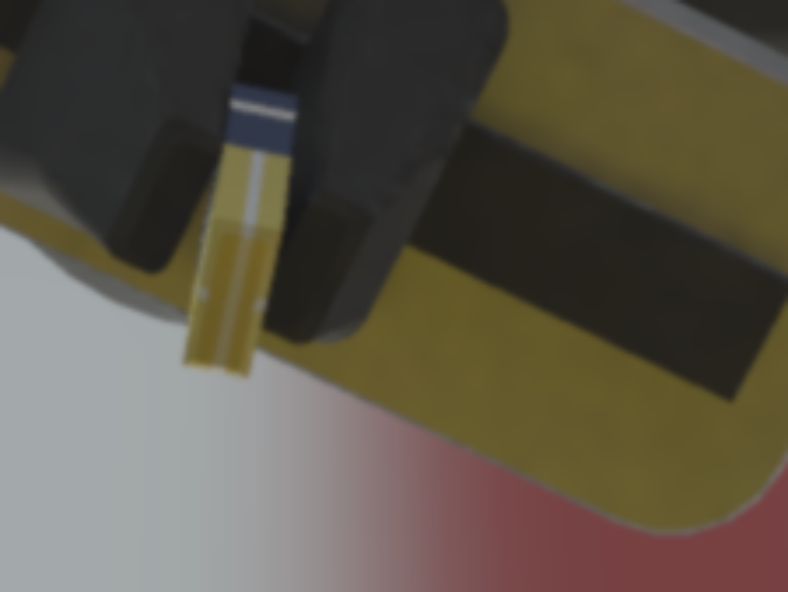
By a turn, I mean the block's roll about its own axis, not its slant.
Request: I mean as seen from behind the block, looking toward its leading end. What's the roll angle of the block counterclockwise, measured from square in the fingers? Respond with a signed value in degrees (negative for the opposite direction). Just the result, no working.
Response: -14
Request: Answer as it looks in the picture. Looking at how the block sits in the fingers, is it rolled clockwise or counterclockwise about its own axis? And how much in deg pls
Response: Counterclockwise, 14 degrees
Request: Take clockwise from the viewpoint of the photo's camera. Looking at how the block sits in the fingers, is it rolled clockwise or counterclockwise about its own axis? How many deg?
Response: Counterclockwise, 14 degrees
